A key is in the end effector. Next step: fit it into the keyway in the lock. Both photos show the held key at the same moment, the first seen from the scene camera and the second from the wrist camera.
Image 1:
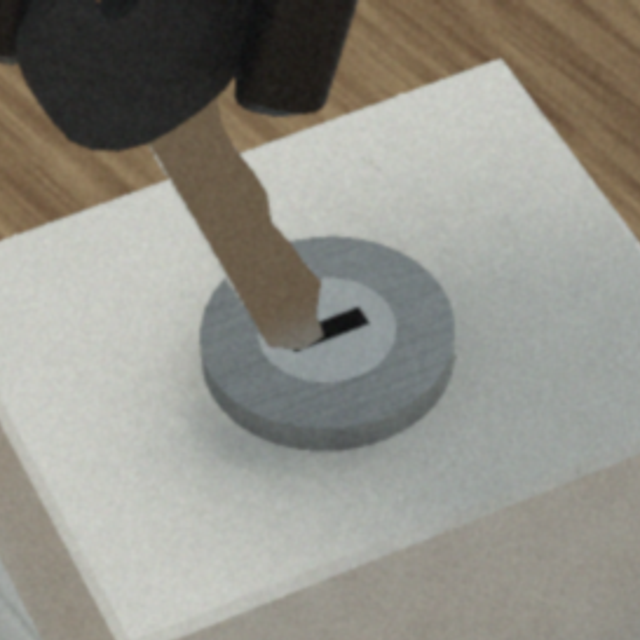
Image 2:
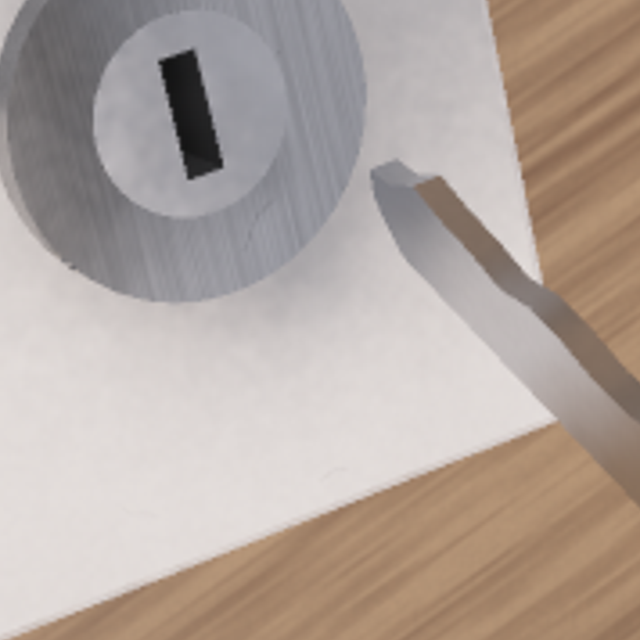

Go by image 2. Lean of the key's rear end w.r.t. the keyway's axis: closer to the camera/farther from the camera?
farther
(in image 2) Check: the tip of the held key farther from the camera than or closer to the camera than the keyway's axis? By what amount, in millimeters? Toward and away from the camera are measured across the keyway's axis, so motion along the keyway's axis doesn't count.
9.5 mm farther
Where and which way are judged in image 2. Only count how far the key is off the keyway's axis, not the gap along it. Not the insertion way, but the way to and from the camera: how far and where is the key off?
9.5 mm too far from the camera
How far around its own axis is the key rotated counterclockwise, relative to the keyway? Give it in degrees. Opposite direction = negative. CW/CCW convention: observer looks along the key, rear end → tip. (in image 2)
4
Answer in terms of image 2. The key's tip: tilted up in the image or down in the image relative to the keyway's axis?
up
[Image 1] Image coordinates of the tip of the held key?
(308, 337)
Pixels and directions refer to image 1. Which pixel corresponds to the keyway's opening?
(326, 329)
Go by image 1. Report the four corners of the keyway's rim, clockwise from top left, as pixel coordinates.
(283, 335), (359, 306), (370, 324), (294, 353)
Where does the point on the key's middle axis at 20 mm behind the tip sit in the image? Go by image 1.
(234, 207)
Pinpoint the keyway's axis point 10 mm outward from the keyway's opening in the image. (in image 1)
(324, 259)
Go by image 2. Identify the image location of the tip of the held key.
(385, 178)
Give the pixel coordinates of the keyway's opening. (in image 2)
(191, 114)
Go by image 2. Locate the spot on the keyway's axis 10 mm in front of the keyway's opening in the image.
(254, 138)
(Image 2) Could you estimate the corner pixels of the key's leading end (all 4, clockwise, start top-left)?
(369, 169), (396, 158), (401, 188), (374, 199)
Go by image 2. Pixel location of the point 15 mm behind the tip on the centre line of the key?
(503, 298)
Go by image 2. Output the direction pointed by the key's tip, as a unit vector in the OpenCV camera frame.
[-0.32, -0.52, 0.79]
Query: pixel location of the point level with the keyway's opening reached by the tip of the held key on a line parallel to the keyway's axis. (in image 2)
(317, 153)
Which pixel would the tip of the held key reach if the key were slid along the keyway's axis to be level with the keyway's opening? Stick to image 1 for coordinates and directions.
(311, 404)
